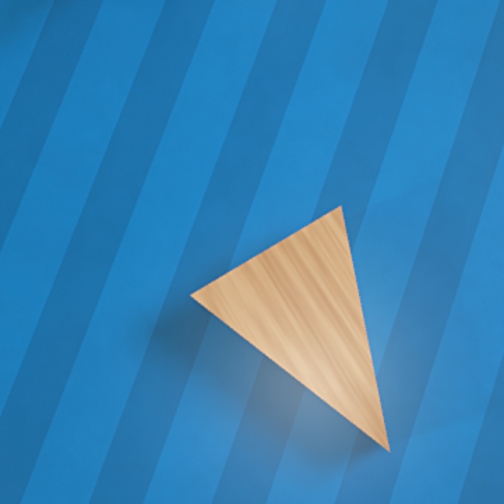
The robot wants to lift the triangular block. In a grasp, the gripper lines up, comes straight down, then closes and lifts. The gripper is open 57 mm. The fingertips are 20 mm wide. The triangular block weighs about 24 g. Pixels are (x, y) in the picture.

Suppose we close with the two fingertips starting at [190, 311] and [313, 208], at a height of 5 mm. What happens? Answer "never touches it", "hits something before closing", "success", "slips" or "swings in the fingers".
hits something before closing
